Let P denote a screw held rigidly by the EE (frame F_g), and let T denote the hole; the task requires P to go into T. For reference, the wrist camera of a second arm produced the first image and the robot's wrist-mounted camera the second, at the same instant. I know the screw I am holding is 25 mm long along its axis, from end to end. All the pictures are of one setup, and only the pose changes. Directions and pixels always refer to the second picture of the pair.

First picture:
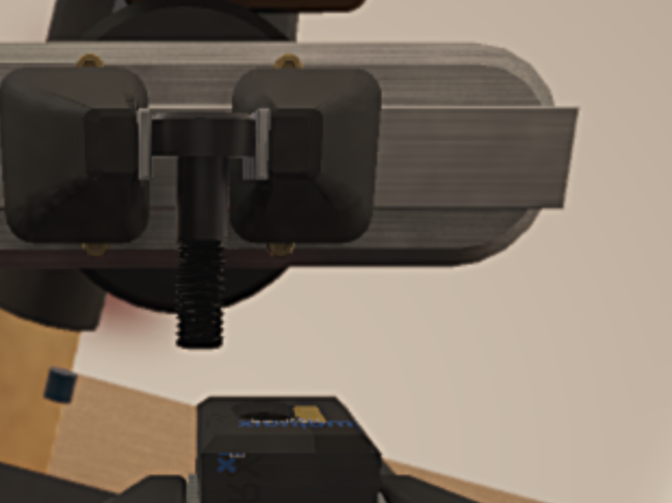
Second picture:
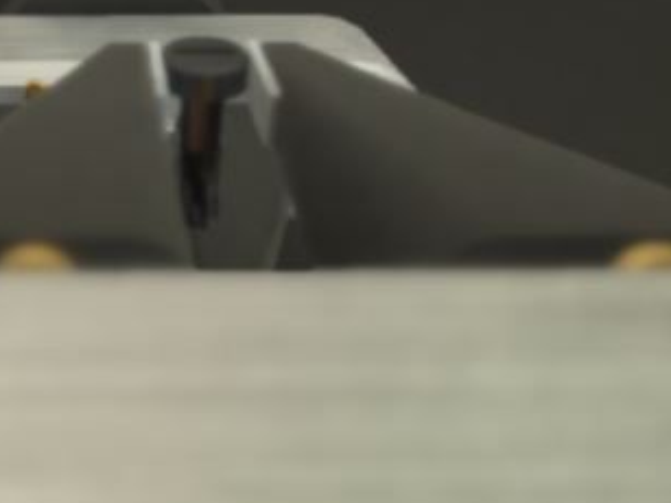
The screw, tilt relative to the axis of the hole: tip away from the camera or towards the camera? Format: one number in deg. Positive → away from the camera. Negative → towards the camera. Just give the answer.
-0.2

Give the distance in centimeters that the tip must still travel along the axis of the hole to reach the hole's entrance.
0.94 cm

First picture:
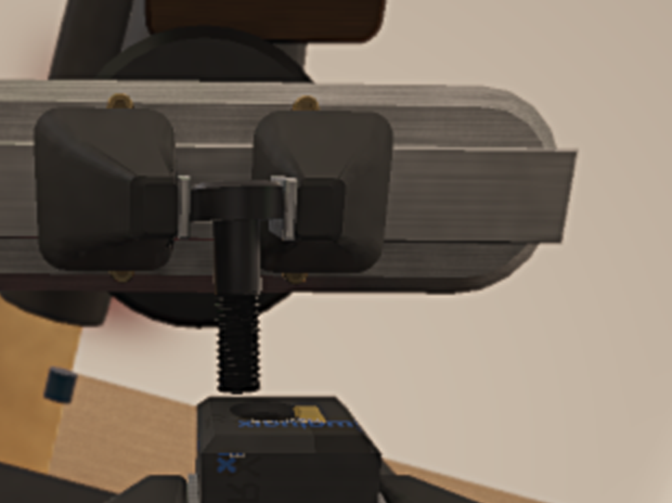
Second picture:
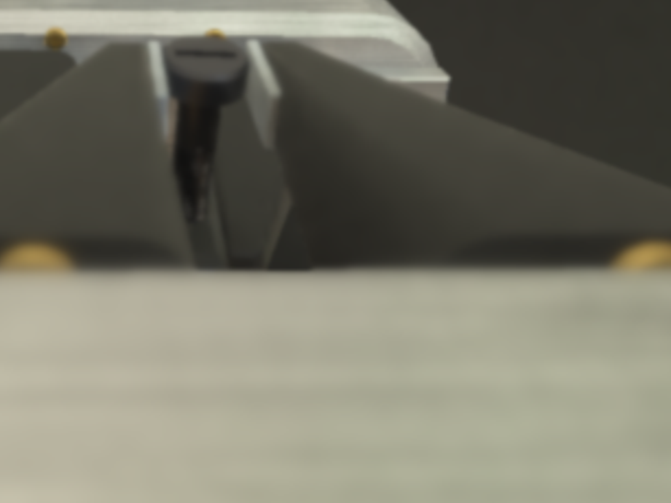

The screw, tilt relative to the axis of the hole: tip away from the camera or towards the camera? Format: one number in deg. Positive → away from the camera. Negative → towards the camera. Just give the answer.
3.6

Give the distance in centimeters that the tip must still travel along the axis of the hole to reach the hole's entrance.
0.24 cm

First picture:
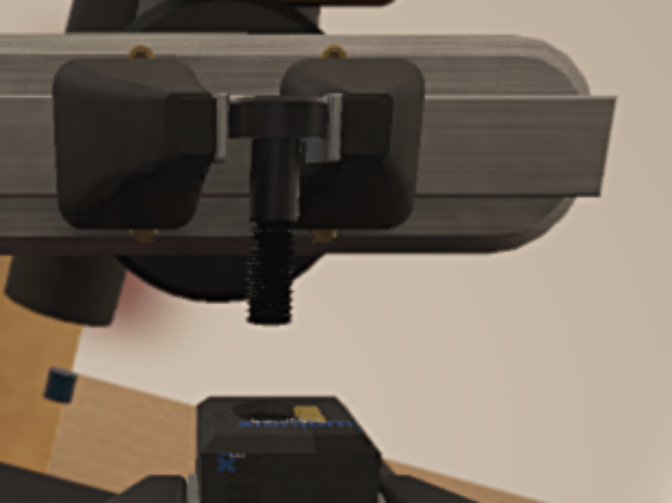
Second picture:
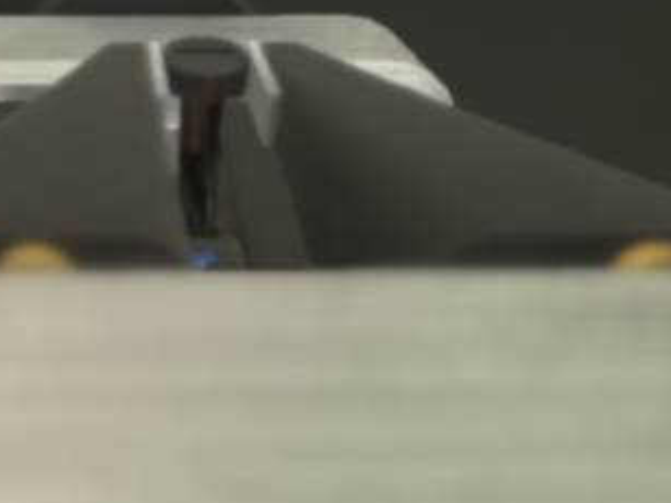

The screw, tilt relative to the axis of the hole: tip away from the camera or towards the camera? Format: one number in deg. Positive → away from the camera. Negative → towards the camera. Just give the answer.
0.0

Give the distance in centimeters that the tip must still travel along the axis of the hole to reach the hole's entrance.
1.14 cm
